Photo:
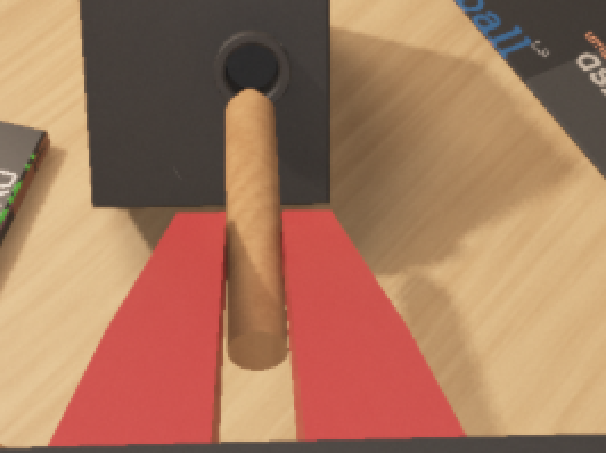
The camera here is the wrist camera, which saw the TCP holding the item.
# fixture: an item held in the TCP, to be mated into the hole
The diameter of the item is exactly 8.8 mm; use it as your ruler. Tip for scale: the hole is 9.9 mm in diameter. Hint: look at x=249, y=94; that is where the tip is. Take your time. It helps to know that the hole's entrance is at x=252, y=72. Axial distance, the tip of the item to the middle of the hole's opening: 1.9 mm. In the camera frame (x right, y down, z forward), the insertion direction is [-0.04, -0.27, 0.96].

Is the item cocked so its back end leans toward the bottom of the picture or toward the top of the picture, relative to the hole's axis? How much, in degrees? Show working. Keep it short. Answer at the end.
Tip at x=249, y=94
50 mm back along its center line: x=256, y=298
If it were straight, that would be at x=251, y=144
The difference has a component of 164.4 px toward the bottom of the picture
At about 6.77 px/mm, that's 164.4 / 6.77 = 24.3 mm
Its back end leans asin(24.3 / 50) = 29° that way, so its tip points toward the top of the picture
Final answer: 29° down

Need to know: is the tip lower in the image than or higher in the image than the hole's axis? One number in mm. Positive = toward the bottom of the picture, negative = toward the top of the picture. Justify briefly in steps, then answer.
Tip at x=249, y=94, hole at x=252, y=72
Gap along the axis ≈ 1.9 mm
Pushed straight in, it lands at x=249, y=93
Its miss has a component of 20.7 px toward the bottom of the picture
Scale that way ≈ 5.47 px/mm
Offset = 20.7 / 5.47 = 3.8 mm
Final answer: 3.8

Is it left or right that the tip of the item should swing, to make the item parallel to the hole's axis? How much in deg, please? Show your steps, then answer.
Tip at x=249, y=94
50 mm back along its center line: x=256, y=298
If it were straight, that would be at x=251, y=144
The difference has a component of 3.8 px right
At about 7.0 px/mm, that's 3.8 / 7.0 = 0.5 mm
Its back end leans asin(0.5 / 50) = 1° that way, so its tip points left
Final answer: 1° right
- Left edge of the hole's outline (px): x=225, y=72
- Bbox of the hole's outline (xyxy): [225, 45, 279, 99]
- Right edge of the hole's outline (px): x=279, y=72
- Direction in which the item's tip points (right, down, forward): [-0.04, -0.70, 0.71]
